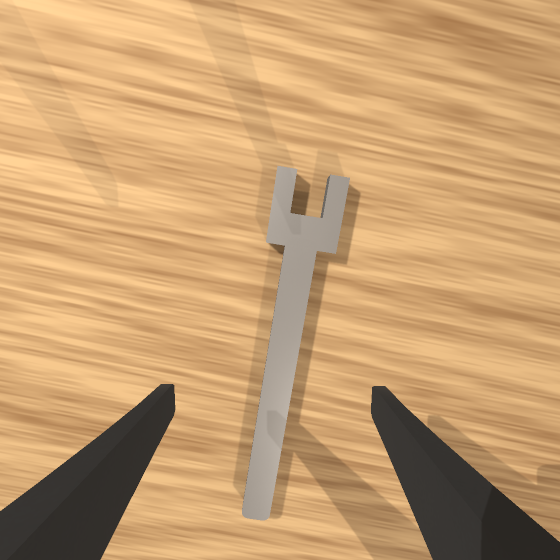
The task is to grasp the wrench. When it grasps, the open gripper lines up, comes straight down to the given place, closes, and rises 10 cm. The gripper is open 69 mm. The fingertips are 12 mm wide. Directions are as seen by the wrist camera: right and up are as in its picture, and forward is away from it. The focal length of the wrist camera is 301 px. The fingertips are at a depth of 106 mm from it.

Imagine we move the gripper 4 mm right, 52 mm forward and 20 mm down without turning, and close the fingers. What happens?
It's held firmly, and lifts cleanly.

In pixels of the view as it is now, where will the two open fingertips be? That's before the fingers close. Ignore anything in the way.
(218, 396) and (349, 398)

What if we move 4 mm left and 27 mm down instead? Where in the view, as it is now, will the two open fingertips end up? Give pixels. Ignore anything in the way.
(163, 474) and (359, 476)

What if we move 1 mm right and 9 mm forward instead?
(184, 388) and (366, 390)

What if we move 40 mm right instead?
(288, 397) and (485, 399)

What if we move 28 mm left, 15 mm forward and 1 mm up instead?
(118, 379) and (290, 381)

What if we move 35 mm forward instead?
(201, 368) and (348, 369)

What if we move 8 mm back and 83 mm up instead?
(166, 153) and (378, 155)
